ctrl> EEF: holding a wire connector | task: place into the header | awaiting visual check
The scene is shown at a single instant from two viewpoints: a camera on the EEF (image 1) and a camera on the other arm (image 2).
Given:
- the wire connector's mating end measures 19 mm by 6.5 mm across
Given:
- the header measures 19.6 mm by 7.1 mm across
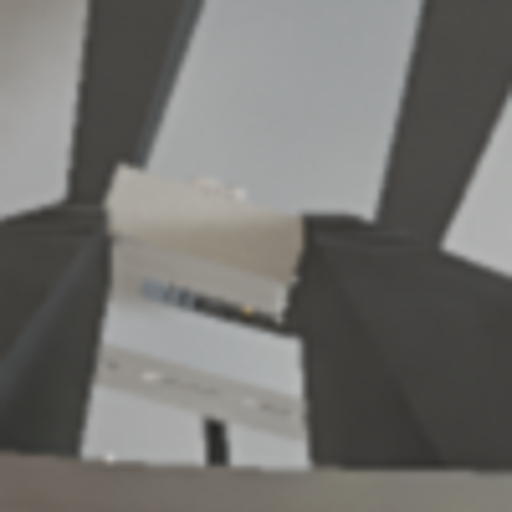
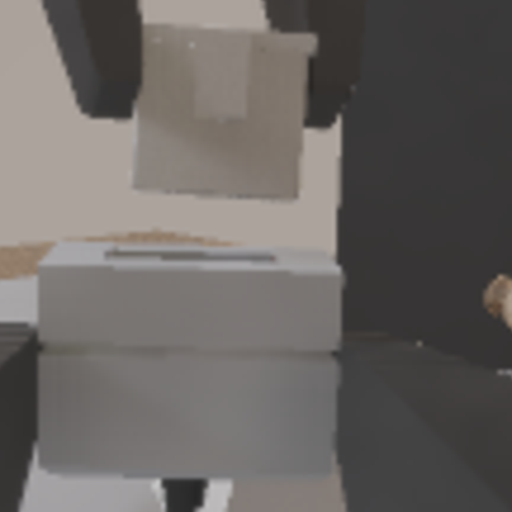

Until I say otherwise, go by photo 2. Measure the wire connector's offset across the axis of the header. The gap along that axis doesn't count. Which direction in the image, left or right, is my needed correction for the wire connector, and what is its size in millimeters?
Left, 2.5 mm
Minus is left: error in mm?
2.5 mm
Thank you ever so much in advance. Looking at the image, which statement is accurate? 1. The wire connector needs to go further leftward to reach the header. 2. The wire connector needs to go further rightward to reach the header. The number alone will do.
1
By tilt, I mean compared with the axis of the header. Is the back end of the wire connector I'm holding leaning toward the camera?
No.
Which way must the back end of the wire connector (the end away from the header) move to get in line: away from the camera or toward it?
Toward it
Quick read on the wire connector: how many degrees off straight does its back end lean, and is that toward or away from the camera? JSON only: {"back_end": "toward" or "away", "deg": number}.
{"back_end": "away", "deg": 6.2}
